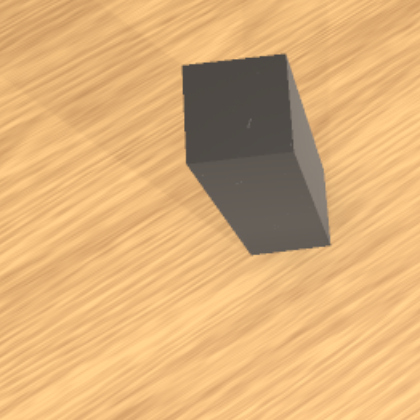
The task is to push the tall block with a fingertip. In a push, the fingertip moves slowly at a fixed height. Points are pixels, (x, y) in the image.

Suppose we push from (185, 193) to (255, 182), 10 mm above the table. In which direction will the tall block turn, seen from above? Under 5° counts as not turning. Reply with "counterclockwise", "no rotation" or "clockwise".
clockwise
